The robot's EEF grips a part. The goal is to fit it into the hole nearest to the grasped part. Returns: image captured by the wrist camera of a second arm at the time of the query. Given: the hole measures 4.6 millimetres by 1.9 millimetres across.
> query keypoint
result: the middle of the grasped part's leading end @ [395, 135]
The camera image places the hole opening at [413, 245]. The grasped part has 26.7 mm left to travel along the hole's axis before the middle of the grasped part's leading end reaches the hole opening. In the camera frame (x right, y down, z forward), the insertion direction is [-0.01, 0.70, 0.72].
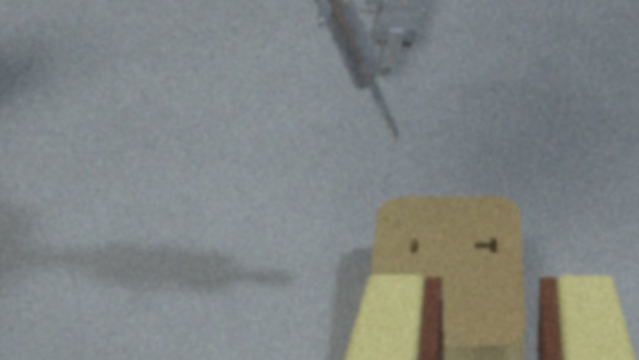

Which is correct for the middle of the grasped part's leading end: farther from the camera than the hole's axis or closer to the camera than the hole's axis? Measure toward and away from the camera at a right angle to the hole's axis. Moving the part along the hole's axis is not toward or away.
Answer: farther
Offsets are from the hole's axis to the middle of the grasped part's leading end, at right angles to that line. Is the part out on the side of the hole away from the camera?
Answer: Yes
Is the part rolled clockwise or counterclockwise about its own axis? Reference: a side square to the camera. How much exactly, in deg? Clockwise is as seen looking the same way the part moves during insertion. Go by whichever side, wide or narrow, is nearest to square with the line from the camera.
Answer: Unclear from this view: somewhere between 36° clockwise and 5° clockwise. A closer look or another angle would help.
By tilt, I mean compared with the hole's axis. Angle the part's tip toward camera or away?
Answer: away
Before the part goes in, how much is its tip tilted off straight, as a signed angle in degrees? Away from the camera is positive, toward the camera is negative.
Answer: -2°
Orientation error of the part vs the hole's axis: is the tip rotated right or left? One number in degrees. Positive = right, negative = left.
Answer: 17
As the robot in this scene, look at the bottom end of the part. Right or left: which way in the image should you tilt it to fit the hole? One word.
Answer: left
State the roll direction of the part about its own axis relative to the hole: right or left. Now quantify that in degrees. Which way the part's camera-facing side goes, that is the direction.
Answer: Can't tell exactly from this view: probably between 26° left and 5° right. A closer look or another angle would help.
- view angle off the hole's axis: 47°
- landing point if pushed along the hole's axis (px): [403, 237]
